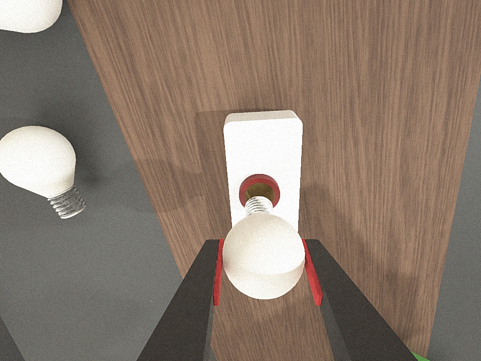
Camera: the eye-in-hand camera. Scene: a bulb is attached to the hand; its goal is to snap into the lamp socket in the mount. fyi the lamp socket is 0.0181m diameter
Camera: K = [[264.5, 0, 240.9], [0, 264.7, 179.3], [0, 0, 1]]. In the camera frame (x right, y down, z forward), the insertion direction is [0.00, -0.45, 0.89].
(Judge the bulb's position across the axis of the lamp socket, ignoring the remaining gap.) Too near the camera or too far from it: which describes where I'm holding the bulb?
Too far from it.

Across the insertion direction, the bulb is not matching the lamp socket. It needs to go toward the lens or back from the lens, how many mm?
Toward the lens, 4.1 mm.

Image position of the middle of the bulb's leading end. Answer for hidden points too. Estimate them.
(258, 207)

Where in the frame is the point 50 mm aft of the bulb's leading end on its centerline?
(265, 273)

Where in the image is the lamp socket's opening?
(259, 196)

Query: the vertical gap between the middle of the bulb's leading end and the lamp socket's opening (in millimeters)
6.0 mm

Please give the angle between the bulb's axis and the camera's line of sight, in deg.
34 deg

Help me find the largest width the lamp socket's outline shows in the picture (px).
30 px

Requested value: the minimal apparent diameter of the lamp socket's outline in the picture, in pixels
26 px

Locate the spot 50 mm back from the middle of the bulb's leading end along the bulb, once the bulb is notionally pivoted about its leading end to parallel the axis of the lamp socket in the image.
(265, 271)
